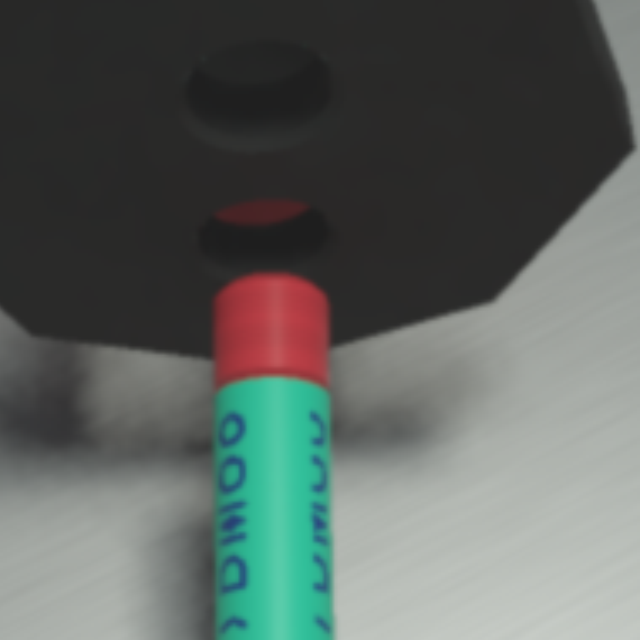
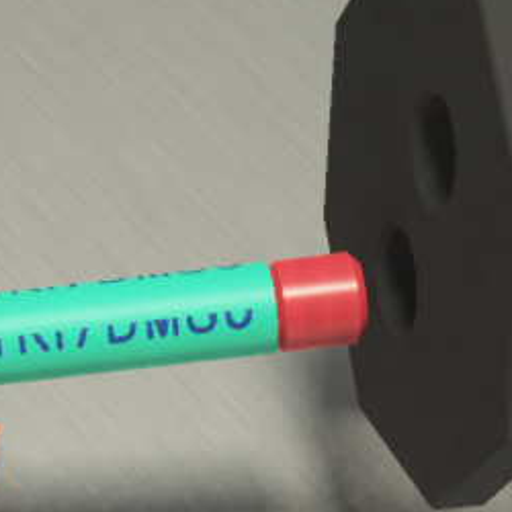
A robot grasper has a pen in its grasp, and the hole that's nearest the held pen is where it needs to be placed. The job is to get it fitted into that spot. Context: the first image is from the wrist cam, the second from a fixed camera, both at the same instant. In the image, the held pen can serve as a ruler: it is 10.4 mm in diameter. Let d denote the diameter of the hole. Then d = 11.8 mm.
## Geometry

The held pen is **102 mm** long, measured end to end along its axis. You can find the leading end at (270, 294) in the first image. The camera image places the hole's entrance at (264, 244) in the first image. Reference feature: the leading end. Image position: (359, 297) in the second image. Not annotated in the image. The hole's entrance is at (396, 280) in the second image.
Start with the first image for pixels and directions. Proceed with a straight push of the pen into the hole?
No. Swing the pen's tail end 4° to the right and 7° nearer to the camera, pivoting on its leading end. Shift the pen 2.0 mm nearer to the camera. Then push it straight in.
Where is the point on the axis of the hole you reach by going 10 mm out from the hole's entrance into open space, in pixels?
(273, 341)
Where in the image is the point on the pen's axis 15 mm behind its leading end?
(272, 451)
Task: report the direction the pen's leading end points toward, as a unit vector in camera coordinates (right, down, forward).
[-0.02, -0.98, 0.19]
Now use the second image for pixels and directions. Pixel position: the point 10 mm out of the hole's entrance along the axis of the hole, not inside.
(309, 288)
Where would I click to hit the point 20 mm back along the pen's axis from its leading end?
(181, 317)
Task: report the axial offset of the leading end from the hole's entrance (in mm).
3.9
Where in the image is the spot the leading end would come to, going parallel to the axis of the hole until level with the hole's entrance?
(393, 294)
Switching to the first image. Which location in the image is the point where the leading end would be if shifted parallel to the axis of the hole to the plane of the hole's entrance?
(266, 257)
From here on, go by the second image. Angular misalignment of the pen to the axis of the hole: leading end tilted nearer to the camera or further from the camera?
nearer
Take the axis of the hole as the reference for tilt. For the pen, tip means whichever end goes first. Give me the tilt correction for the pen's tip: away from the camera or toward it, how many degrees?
Away from the camera, 8°
